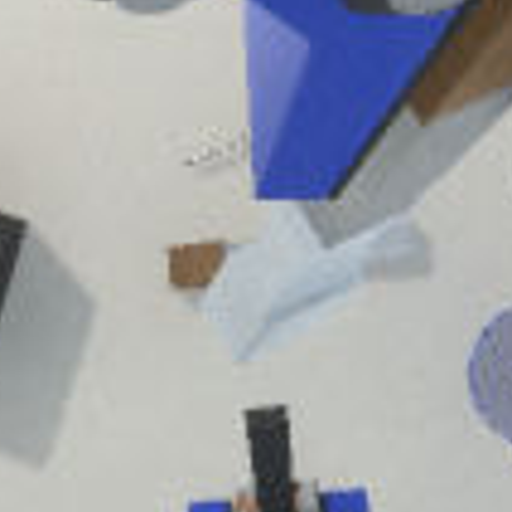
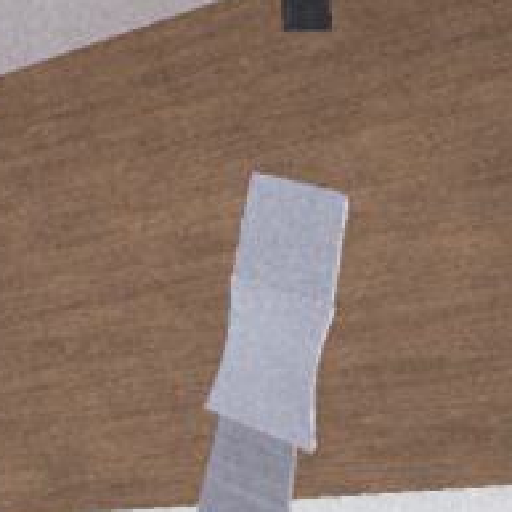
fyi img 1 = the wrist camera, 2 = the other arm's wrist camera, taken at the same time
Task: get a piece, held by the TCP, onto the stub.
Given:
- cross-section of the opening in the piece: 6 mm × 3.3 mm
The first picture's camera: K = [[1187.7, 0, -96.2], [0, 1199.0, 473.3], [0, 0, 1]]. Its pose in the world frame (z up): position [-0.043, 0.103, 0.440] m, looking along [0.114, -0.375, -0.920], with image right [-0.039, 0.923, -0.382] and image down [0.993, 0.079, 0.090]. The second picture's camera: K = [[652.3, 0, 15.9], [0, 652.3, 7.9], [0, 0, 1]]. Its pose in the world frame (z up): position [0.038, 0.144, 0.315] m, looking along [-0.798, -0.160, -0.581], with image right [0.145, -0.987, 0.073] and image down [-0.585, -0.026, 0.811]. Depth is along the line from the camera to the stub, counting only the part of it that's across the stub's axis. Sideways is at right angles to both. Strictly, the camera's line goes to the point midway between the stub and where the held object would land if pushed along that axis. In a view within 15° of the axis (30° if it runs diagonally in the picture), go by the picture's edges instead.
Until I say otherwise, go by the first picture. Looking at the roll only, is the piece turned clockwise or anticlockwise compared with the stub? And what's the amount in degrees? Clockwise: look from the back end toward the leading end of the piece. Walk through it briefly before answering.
Across its leading end, its midline runs from [241, 280] to [280, 346]
Matched to the stub, that would run from [259, 276] to [263, 350]
So it's rolled about 27° anticlockwise
So: 27° anticlockwise

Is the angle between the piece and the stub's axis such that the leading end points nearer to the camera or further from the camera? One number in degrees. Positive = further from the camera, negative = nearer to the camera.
13

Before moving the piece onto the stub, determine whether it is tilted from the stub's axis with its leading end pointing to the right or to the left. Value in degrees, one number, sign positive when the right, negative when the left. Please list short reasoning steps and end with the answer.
Leading end at [261, 312]
50 mm back along its center line: [418, 103]
If it were straight, that would be at [230, 12]
The difference has a component of 176.7 px to the right
At about 12.38 px/mm, that's 176.7 / 12.38 = 14.3 mm
Its back end leans asin(14.3 / 50) = 17° that way, so its leading end points to the left
So: -17

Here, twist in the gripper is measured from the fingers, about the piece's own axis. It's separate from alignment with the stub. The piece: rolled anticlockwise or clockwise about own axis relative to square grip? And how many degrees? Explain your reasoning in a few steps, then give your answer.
Across its leading end, its midline runs from [241, 280] to [280, 346]
Square in the fingers, that would run from [259, 276] to [263, 350]
So it's rolled about 27° anticlockwise
So: 27° anticlockwise

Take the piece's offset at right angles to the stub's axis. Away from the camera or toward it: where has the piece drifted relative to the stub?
Away from it

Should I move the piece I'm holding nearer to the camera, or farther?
I should move it nearer.
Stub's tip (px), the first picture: [266, 416]
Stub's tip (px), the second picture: [306, 31]
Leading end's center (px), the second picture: [300, 188]
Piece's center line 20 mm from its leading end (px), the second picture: [275, 332]
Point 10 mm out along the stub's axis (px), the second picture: [309, 100]
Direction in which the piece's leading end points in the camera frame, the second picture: [0.30, -0.90, 0.31]
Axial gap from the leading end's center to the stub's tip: 22.9 mm
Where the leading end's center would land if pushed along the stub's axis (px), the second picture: [294, 32]
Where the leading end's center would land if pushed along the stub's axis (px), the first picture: [270, 399]

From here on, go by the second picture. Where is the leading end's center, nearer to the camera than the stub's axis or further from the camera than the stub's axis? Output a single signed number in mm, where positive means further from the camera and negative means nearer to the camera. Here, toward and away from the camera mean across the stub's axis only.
2.2

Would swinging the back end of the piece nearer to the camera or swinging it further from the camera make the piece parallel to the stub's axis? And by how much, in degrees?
18° further
